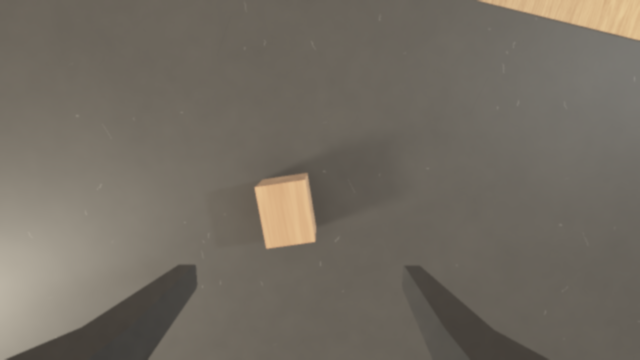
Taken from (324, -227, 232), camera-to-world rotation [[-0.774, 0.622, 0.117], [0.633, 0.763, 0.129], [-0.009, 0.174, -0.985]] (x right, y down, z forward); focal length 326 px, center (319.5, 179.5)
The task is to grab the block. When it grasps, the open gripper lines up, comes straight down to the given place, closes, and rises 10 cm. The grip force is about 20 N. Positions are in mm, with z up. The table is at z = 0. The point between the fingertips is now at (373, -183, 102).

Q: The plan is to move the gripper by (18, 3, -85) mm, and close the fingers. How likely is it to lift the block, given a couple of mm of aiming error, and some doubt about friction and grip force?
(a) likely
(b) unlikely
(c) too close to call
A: a
